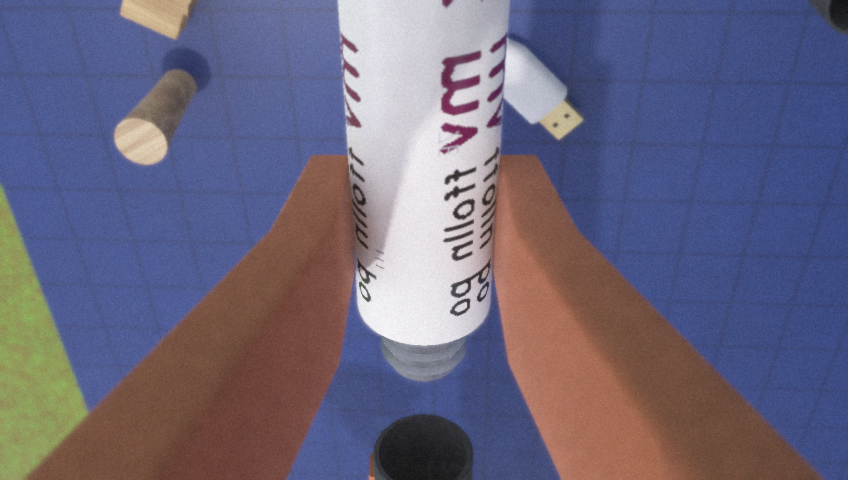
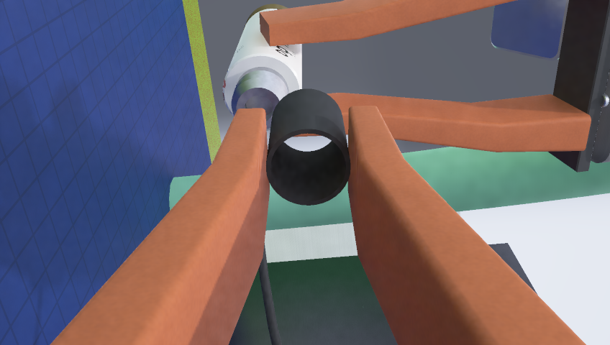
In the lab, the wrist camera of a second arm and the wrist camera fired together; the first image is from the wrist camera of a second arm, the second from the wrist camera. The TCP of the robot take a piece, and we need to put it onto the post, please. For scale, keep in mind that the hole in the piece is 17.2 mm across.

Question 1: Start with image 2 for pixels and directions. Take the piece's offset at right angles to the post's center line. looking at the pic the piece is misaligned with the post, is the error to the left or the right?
to the right

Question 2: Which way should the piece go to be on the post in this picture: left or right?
left

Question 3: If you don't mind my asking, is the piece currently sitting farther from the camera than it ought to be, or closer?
closer
